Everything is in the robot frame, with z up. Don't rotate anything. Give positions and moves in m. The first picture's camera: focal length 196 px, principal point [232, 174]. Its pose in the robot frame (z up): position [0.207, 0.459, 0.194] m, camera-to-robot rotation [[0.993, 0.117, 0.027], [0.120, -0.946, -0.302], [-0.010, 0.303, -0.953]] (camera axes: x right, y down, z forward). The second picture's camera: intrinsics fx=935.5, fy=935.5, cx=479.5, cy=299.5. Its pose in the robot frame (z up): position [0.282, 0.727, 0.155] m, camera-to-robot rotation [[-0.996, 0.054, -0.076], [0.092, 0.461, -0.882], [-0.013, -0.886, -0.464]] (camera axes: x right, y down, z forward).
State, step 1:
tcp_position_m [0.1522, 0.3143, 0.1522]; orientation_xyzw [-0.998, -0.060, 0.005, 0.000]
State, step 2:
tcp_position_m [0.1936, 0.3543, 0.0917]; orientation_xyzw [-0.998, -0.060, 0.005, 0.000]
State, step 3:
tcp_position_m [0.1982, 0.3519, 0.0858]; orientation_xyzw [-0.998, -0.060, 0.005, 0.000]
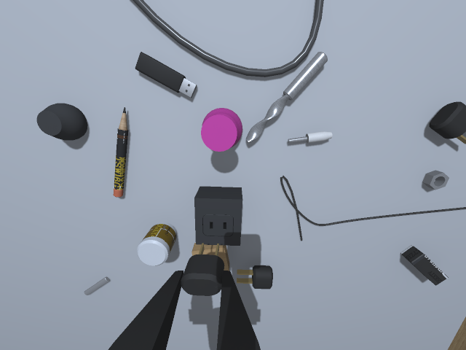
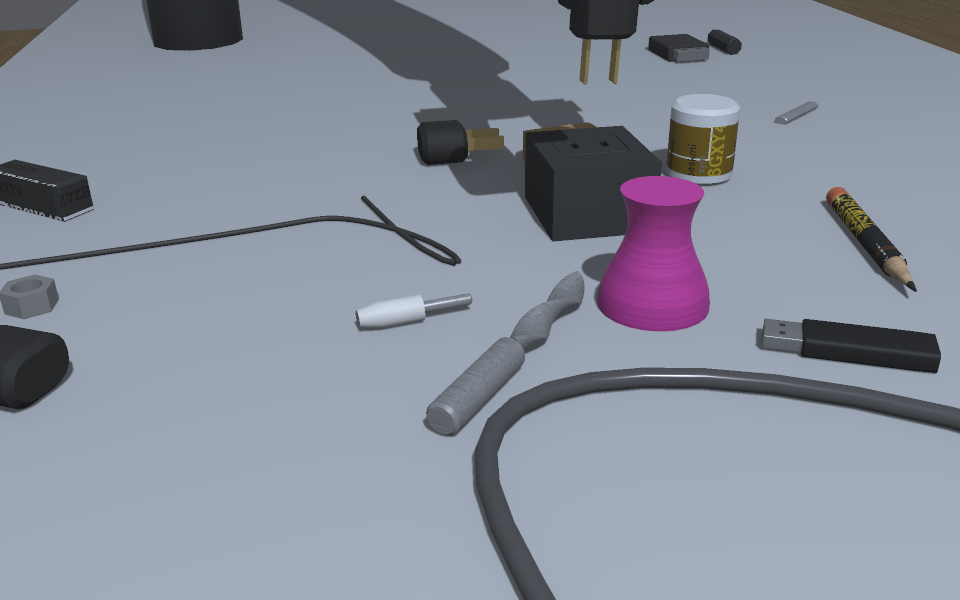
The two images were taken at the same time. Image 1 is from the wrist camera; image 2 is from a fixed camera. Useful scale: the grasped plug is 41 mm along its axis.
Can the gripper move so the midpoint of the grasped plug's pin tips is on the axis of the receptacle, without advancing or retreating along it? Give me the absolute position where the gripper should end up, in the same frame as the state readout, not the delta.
[0.2019, 0.3565, 0.0858]

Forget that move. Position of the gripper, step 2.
[0.1936, 0.3543, 0.0917]

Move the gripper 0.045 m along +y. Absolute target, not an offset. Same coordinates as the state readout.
[0.1982, 0.3969, 0.0858]
